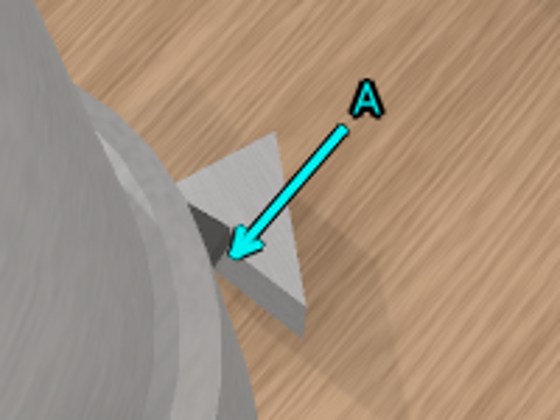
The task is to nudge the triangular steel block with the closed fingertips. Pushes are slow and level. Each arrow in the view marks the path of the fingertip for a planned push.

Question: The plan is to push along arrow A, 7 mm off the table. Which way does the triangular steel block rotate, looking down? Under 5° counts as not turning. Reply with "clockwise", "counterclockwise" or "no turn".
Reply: counterclockwise
